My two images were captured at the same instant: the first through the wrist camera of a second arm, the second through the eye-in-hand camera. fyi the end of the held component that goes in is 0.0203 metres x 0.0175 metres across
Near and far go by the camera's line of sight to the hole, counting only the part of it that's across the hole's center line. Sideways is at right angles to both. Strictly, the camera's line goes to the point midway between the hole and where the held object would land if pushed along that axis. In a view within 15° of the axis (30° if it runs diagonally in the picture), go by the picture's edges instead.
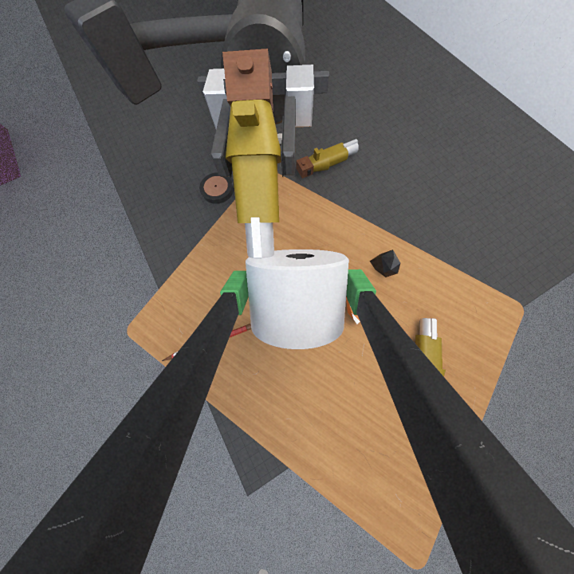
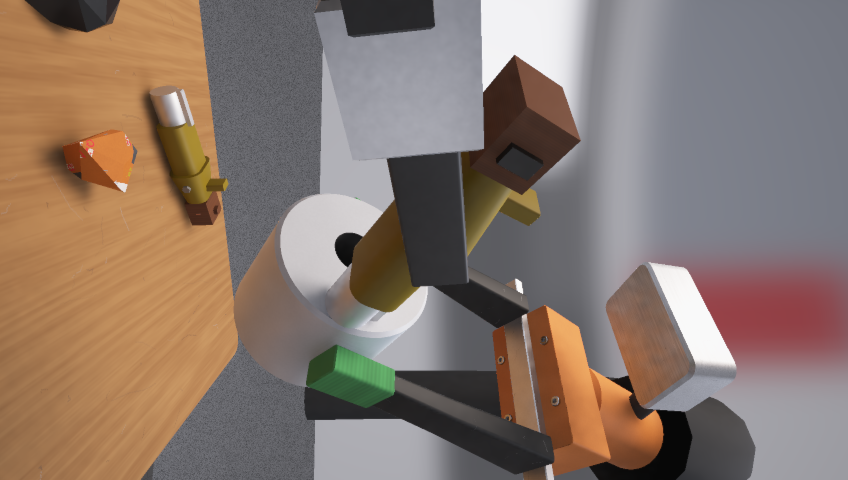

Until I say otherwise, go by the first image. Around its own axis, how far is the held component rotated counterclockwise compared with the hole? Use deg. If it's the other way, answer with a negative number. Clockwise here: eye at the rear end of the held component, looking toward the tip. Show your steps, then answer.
Across its tip, its midline runs from (248, 256) to (273, 255)
Matched to the hole, that would run from (248, 256) to (273, 255)
So it's rolled about 0°
=> 0

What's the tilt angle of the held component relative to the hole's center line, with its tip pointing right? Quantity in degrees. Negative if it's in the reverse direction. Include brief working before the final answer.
Tip at (261, 255)
50 mm back along its center line: (255, 170)
If it were straight, that would be at (255, 170)
The difference has a component of 0.2 px left
At about 1.72 px/mm, that's 0.2 / 1.72 = 0.1 mm
Its rear end leans asin(0.1 / 50) = 0° that way
=> 0

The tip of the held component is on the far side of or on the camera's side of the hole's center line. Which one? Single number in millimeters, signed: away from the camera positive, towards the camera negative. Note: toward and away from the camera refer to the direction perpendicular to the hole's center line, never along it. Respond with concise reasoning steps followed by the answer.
The first image: tip at (261, 255), hole at (300, 255)
The second image: tip at (347, 306), hole at (356, 252)
Let g be the gap along the axis, d the offset away from the first image's camera, and s the offset to the right in the first image
s ≈ -25.5 mm
In the first image it looks 0.3 mm out along the axis: 0.99 g + 0.17 d + 0.02 s = 0.3
In the second image it looks 9.6 mm across the axis (right is positive): -0.87 d - 0.49 s = 9.6
Solving: g = 0.2 mm, d = 3.3 mm
=> 3.3
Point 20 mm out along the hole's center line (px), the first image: (300, 223)
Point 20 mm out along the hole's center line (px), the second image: (382, 221)
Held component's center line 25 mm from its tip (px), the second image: (382, 269)
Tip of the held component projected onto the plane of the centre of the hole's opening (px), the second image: (347, 307)
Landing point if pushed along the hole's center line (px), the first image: (261, 256)
